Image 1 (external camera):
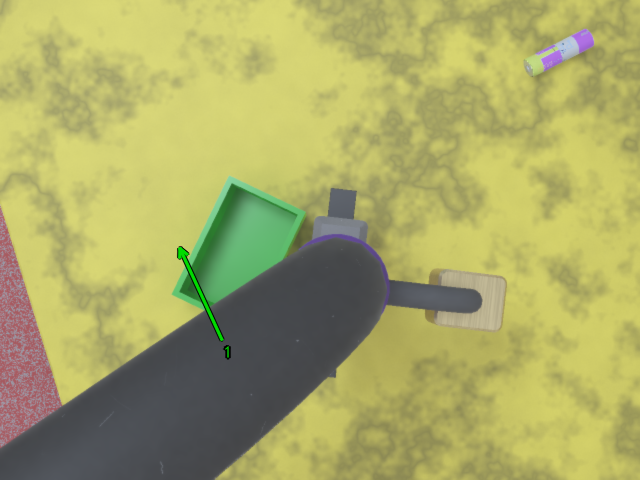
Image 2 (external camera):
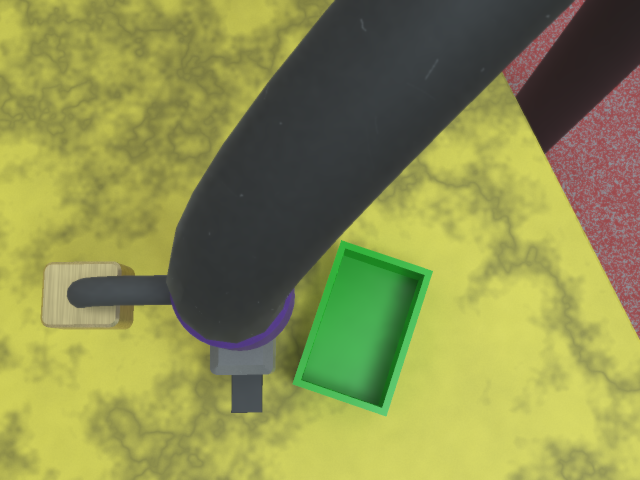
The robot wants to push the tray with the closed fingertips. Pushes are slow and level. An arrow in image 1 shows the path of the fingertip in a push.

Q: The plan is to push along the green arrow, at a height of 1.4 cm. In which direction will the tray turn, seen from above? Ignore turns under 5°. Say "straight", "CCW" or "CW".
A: CW

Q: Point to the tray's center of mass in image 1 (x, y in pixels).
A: [241, 253]
